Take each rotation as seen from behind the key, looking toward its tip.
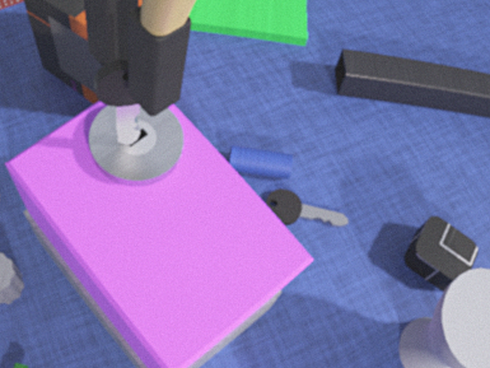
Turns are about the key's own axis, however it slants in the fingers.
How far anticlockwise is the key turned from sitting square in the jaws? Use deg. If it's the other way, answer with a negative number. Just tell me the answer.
-27
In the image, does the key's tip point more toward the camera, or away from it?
Away
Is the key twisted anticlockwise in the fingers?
No
